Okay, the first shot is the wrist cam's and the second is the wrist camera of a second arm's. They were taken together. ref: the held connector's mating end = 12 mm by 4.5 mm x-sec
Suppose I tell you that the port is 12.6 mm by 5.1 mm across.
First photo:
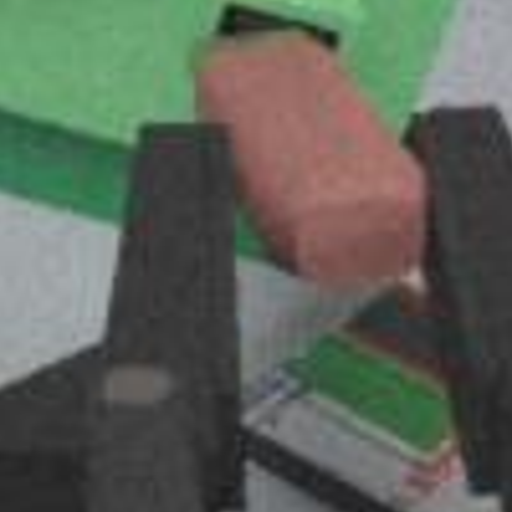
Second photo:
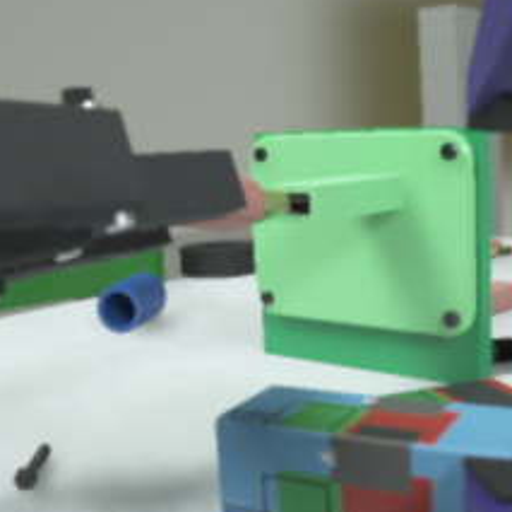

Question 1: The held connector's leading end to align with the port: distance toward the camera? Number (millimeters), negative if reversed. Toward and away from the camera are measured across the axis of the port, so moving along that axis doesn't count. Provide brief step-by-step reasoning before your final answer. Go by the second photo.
The second photo: leading end at [269, 209], port at [289, 203]
The first photo: leading end at [243, 53], port at [276, 37]
Let g be the gap along the axis, d the offset away from the second photo's camera, and s the offset downward in the second photo
s ≈ 0.7 mm
In the second photo it looks 4.9 mm out along the axis: 0.63 g + 0.77 d = 4.9
In the first photo it looks -3.5 mm across the axis (right is positive): -0.96 d - 0.29 s = -3.5
Solving: g = 3.6 mm, d = 3.4 mm
=> +3.4
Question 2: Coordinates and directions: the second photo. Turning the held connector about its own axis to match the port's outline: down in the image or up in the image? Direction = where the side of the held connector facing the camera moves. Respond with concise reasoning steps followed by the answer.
Across its leading end, its midline runs from [267, 200] to [271, 218]
Matched to the port, that would run from [270, 200] to [269, 218]
So it's rolled about 20° up in the image
=> down
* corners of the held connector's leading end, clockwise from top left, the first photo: [185, 38], [300, 27], [301, 67], [187, 78]
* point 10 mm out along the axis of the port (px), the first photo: [281, 79]
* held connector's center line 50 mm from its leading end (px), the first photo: [358, 236]
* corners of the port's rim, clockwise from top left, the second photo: [269, 192], [309, 193], [310, 214], [270, 213]
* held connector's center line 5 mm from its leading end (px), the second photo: [257, 207]
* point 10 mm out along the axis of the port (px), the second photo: [262, 207]
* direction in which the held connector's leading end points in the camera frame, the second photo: [0.55, 0.00, 0.83]
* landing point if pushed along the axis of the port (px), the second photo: [279, 208]
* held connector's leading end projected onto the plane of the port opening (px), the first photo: [242, 38]
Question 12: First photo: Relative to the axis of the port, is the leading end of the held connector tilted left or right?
left
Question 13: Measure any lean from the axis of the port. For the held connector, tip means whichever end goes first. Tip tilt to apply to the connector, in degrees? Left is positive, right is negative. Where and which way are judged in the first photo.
-9°
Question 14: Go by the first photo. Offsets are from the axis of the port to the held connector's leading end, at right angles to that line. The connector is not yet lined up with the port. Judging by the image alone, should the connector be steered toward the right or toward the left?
Toward the right
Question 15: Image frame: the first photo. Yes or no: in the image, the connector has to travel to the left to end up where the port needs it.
No
